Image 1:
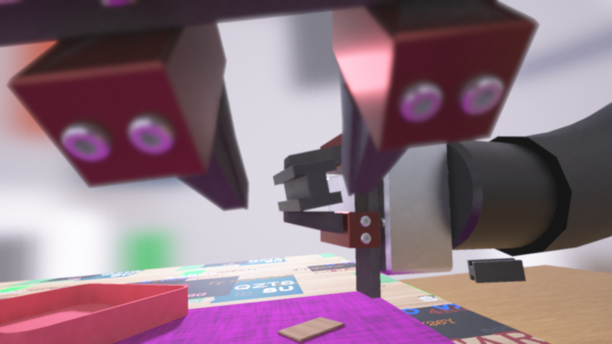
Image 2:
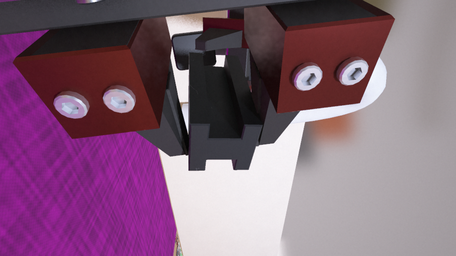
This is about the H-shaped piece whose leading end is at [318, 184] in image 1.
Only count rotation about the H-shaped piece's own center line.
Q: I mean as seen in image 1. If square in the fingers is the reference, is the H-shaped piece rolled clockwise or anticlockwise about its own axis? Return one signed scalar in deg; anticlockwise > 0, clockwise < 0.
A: 12
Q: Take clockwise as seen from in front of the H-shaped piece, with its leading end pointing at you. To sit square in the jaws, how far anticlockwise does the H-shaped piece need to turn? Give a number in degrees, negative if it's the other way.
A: -12
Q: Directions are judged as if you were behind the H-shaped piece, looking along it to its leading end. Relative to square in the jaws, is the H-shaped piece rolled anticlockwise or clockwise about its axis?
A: clockwise
